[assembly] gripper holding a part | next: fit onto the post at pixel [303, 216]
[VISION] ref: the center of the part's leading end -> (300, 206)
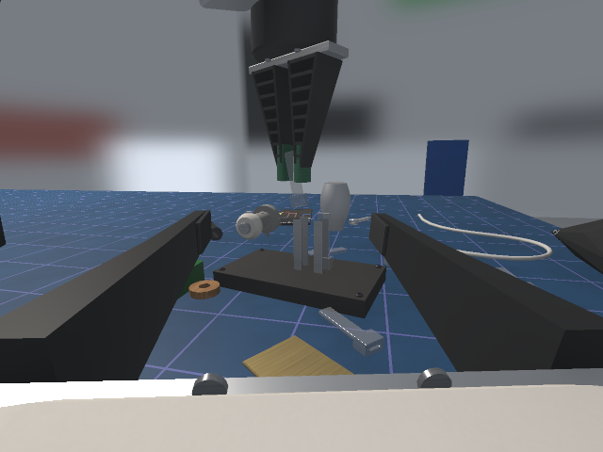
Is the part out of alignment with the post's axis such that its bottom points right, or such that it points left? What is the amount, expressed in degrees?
10° right
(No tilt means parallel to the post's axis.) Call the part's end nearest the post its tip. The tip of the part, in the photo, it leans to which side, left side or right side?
right
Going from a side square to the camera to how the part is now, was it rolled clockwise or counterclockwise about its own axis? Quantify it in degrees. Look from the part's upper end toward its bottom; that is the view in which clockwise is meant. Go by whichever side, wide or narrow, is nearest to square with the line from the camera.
Can't tell exactly from this view: probably between 50° clockwise and 19° clockwise. A closer look or another angle would help.
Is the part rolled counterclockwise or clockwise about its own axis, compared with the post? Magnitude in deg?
Can't tell exactly from this view: somewhere between 4° clockwise and 26° counterclockwise. I'd look again from closer, or from another side.
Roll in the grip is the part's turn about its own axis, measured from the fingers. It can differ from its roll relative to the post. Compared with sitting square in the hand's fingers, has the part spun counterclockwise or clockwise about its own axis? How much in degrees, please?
Unclear from this view: somewhere between 3° counterclockwise and 33° counterclockwise. I'd look again from closer, or from another side.
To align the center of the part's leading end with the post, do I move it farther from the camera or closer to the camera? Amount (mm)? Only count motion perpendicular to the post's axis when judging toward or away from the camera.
Unclear from this view: somewhere between 21.0 mm closer and 3.0 mm closer. I'd look again from closer, or from another side.
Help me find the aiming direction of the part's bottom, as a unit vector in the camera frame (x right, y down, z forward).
[0.19, 0.97, 0.13]
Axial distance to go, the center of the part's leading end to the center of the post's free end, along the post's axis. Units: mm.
7.5 mm
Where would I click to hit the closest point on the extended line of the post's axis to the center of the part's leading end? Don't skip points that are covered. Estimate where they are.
(303, 208)
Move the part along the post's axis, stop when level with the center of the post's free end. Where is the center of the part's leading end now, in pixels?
(300, 214)
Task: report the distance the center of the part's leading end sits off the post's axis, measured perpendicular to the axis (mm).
11.5
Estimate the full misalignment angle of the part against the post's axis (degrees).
12
